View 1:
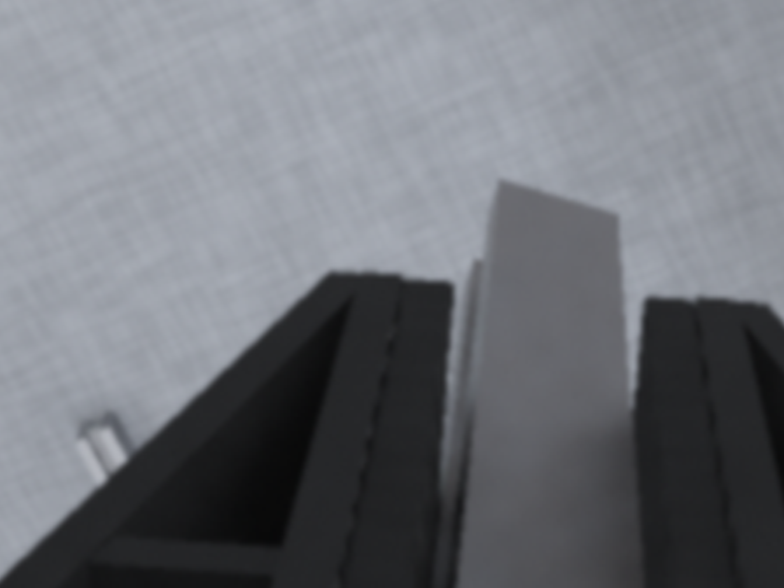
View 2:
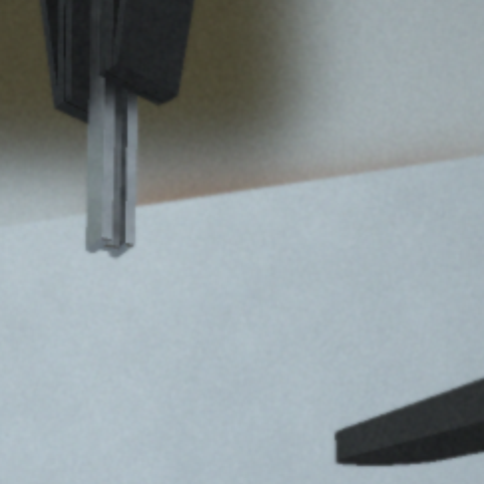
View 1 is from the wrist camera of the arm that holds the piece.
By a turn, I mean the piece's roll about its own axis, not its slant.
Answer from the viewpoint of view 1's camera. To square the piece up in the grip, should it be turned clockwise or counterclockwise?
counterclockwise
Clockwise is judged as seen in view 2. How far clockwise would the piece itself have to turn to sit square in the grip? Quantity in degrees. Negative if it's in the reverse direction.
+13
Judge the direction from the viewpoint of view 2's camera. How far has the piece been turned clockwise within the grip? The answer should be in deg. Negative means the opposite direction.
-13
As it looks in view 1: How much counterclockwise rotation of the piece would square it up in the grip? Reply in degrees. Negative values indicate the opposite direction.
+13
